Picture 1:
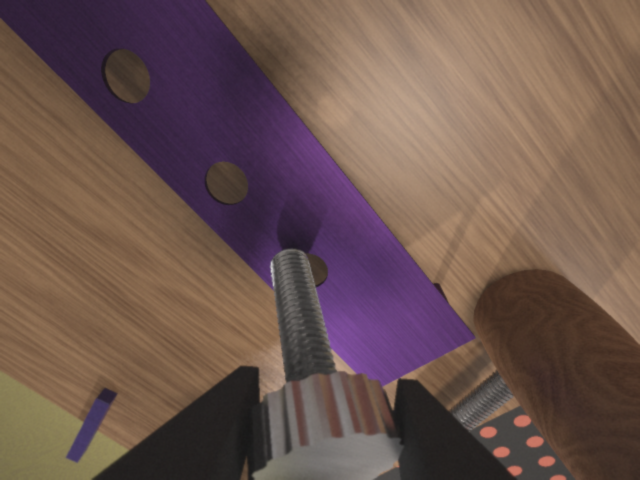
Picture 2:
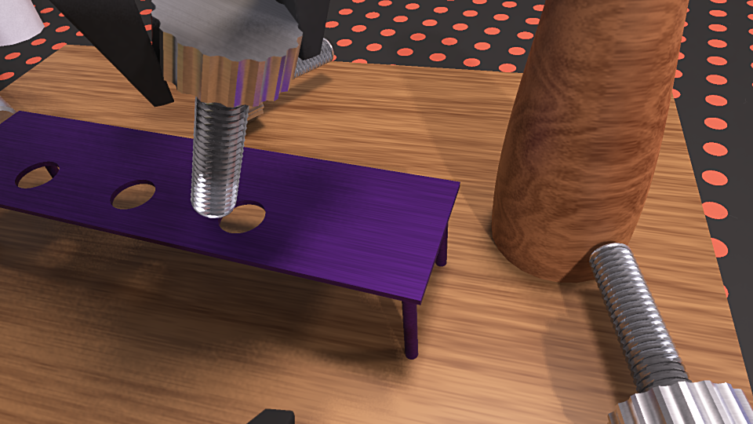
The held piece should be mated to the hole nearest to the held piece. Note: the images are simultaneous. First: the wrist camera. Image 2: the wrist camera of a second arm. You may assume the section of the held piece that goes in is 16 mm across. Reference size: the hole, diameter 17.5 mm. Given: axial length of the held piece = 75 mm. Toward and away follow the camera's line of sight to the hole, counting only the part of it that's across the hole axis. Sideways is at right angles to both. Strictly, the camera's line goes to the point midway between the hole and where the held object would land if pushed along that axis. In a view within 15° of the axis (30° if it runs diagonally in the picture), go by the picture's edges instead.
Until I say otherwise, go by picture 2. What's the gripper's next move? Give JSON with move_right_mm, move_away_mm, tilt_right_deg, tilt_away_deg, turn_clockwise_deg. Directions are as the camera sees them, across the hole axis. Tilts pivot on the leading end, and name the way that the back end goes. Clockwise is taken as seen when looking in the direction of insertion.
{"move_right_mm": 7.7, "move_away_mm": -6.2, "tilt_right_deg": -17, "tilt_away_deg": 13, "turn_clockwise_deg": 0}
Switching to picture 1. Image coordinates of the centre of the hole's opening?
(308, 271)
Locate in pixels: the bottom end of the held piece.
(289, 262)
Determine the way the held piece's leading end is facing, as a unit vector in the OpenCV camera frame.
[-0.20, -0.61, 0.77]
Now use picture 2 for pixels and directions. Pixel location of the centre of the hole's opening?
(241, 216)
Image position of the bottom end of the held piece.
(213, 202)
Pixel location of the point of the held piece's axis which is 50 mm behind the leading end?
(223, 94)
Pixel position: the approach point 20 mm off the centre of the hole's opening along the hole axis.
(227, 175)
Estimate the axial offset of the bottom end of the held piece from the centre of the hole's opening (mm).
5 mm
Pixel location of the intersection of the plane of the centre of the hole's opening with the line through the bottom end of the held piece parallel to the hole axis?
(217, 213)
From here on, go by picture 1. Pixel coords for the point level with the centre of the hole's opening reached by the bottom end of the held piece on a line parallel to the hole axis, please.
(291, 256)
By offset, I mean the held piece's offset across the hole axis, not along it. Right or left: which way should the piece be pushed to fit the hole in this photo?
It should be pushed to the right.
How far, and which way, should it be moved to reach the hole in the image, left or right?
9 mm right
